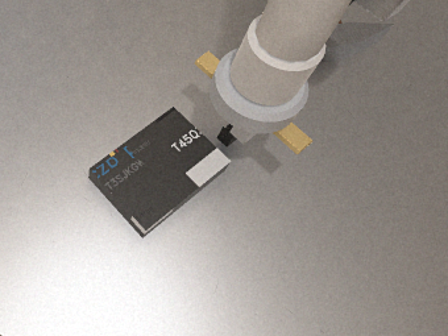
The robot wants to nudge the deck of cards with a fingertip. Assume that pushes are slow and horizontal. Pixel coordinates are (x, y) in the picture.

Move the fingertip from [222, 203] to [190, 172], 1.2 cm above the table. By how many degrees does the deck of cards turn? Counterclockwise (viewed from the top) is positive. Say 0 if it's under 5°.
7
